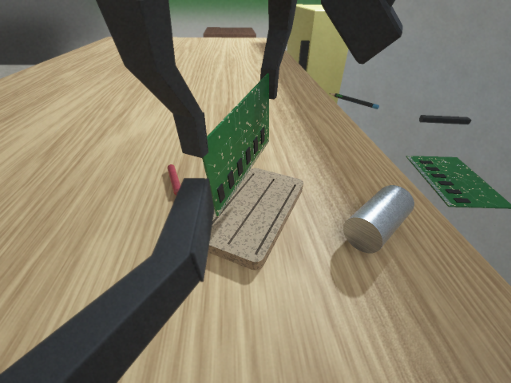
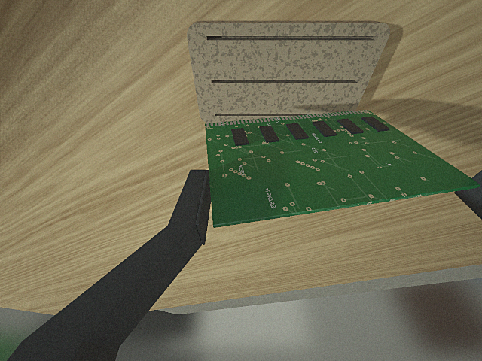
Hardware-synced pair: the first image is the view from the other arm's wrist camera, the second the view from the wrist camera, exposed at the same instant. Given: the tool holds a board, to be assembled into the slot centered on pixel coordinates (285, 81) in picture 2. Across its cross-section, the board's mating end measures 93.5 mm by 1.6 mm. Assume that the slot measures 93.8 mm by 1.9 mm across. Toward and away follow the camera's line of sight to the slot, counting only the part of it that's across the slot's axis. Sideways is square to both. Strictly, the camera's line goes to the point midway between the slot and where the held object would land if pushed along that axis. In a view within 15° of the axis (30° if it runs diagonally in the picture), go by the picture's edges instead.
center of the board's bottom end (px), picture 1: [246, 174]
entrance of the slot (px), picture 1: [254, 206]
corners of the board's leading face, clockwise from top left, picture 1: [266, 142], [268, 143], [219, 214], [217, 213]
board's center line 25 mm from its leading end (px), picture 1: [244, 149]
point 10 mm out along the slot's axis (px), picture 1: [254, 197]
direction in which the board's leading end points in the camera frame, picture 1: [0.03, 0.68, 0.74]
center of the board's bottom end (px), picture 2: [290, 117]
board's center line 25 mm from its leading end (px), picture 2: [309, 142]
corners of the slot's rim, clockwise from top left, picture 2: [214, 79], [356, 79], [354, 83], [214, 83]
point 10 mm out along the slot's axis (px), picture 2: [287, 87]
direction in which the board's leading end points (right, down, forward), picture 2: [-0.17, -0.69, 0.70]
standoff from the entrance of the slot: 31.3 mm
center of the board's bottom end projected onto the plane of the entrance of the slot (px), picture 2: [281, 94]
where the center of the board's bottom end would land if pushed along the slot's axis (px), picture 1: [246, 203]
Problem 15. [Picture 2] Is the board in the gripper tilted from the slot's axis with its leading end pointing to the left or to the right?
left
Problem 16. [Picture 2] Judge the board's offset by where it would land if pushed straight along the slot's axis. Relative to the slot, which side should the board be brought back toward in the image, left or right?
Right
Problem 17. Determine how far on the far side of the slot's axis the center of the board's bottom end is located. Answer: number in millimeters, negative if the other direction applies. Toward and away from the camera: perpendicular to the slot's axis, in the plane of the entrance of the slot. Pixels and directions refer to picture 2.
6.7
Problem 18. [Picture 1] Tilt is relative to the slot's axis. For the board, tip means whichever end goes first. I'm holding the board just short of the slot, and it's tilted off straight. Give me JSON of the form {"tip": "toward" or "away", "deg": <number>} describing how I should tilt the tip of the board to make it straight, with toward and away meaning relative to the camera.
{"tip": "toward", "deg": 9}
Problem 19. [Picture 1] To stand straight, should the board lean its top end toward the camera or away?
away
